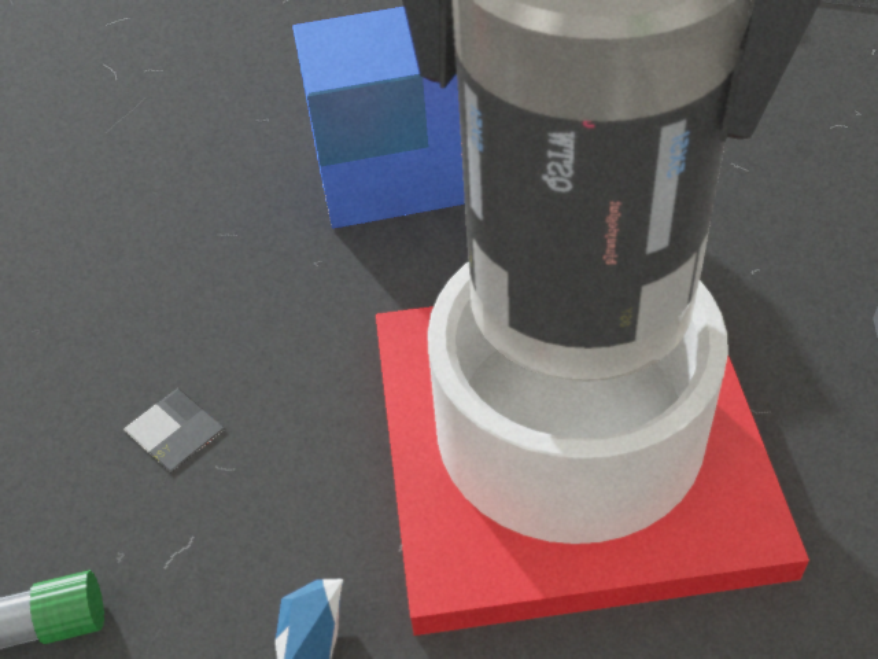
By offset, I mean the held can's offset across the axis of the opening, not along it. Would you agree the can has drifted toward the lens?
No
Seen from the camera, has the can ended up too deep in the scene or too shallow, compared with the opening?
Too deep
